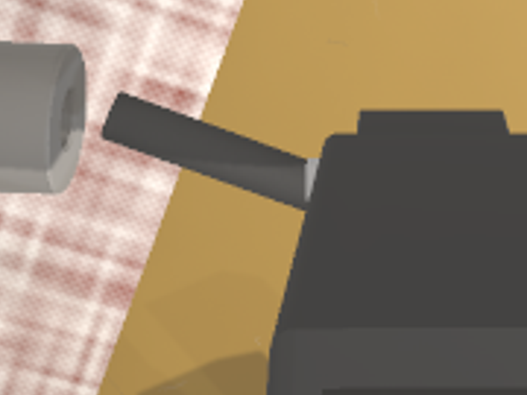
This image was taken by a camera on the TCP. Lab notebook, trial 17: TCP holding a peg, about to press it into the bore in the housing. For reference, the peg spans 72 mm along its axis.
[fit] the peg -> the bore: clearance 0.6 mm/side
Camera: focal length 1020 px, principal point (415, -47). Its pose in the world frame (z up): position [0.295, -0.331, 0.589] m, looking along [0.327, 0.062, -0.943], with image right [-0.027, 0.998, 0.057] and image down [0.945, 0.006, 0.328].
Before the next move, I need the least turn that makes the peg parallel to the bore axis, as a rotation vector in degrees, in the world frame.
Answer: [-4, 0, 18]
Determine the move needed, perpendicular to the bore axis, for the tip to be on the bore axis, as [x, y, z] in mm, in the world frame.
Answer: [0.4, 0.0, 1.1]
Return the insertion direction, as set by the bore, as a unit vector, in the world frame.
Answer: [-0.05, -1.00, 0.00]
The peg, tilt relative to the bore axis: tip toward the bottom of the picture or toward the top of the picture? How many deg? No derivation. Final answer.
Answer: 17.6° up
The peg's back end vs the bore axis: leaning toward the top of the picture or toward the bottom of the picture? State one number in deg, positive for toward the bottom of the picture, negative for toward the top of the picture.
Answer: 17.6
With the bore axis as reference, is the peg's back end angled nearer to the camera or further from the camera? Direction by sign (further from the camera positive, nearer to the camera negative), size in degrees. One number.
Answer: 4.9
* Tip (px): (110, 114)
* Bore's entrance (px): (69, 118)
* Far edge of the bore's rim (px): (76, 118)
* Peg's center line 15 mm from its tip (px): (204, 148)
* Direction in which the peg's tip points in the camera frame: [-0.93, -0.36, -0.10]
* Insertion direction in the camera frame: [-1.00, -0.05, -0.08]
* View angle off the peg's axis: 83.7°
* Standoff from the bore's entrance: 0.0059 m
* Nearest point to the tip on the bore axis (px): (109, 120)
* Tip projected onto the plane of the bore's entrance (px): (71, 112)
